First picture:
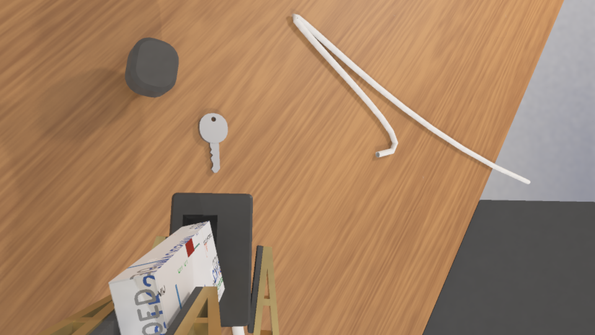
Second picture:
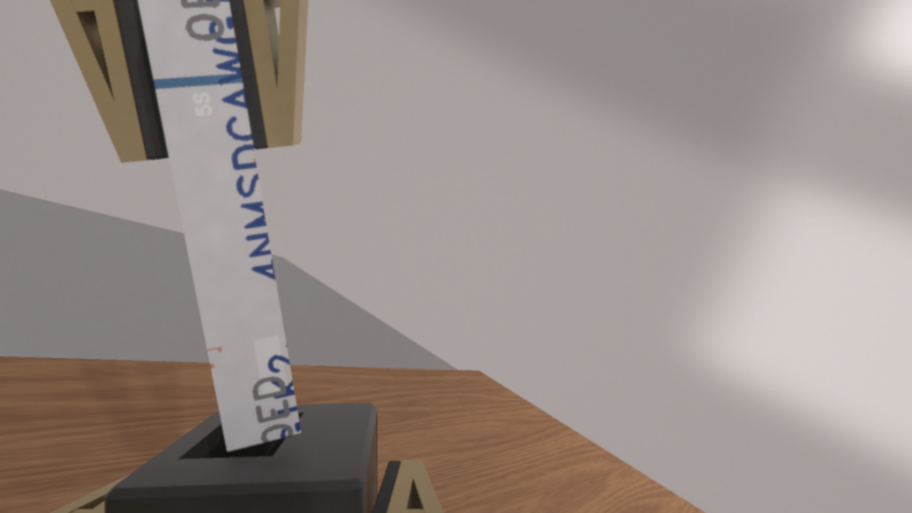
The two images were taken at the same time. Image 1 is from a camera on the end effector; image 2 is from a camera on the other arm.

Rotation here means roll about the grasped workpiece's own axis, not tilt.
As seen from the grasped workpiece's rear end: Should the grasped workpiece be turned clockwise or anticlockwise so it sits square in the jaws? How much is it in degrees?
Clockwise, 13.3 degrees
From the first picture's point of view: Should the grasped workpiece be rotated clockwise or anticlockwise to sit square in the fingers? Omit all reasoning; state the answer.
Clockwise
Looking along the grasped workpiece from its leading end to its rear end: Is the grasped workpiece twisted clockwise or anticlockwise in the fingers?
Clockwise
